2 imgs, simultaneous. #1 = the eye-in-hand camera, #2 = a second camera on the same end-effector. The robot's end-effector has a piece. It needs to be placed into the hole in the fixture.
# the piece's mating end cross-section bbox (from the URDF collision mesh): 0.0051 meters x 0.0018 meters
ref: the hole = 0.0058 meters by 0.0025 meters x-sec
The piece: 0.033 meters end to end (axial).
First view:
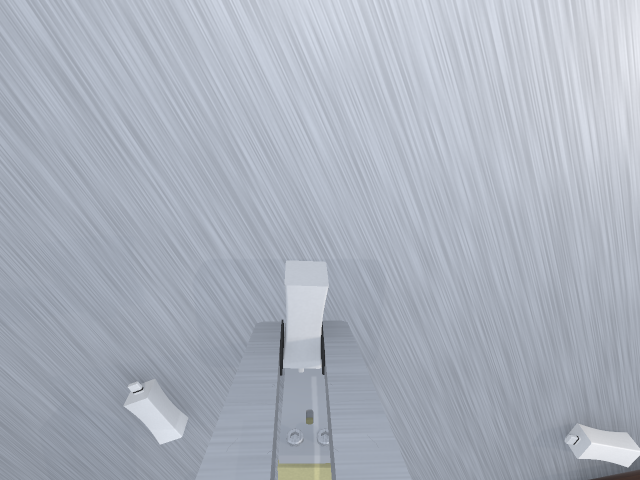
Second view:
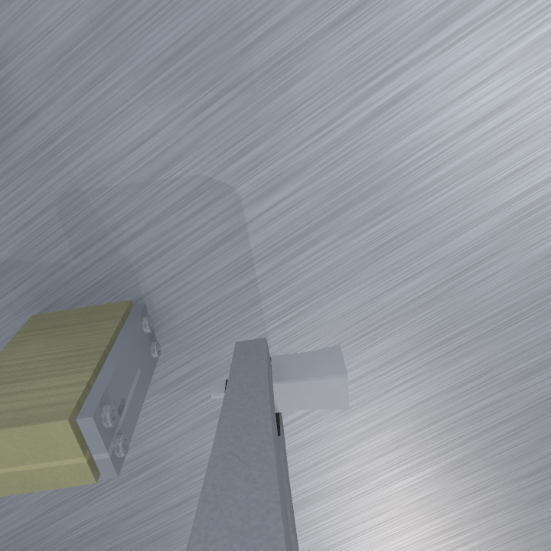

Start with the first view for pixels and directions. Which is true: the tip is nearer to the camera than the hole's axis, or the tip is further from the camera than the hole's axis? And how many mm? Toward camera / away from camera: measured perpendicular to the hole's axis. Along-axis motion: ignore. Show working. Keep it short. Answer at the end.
The first view: tip at (300, 366), hole at (309, 416)
The second view: tip at (212, 389), hole at (121, 406)
Let g be the gap along the axis, d the offset away from the first view's camera, and s the offset to the right in the first view
s ≈ -2.7 mm
In the first view it looks 14.0 mm out along the axis: 0.63 g + 0.77 d + 0.01 s = 14.0
In the second view it looks 21.5 mm out along the axis: 0.93 g + 0.29 d + 0.24 s = 21.5
Solving: g = 24.3 mm, d = -1.7 mm
So: nearer, 1.7 mm
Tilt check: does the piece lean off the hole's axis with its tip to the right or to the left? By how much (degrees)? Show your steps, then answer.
Tip at (300, 366)
30 mm back along its center line: (305, 282)
If it were straight, that would be at (299, 282)
The difference has a component of 5.8 px to the right
At about 3.73 px/mm, that's 5.8 / 3.73 = 1.6 mm
Its tail end leans asin(1.6 / 30) = 3° that way, so its tip points to the left
So: left, 3°
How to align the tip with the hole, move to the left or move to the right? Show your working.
Tip at (300, 366), hole at (309, 416)
Gap along the axis ≈ 24.5 mm
Pushed straight in, it lands at (301, 421)
Its miss has a component of 8.2 px to the left
Scale that way ≈ 3.01 px/mm
Offset = 8.2 / 3.01 = 2.7 mm
So: right
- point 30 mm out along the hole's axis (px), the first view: (309, 347)
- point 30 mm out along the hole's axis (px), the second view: (236, 390)
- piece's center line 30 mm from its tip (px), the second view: (331, 377)
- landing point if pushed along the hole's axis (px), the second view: (116, 403)
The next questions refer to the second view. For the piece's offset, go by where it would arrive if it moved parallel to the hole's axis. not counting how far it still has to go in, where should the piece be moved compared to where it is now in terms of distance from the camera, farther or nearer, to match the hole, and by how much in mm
farther, 3.2 mm
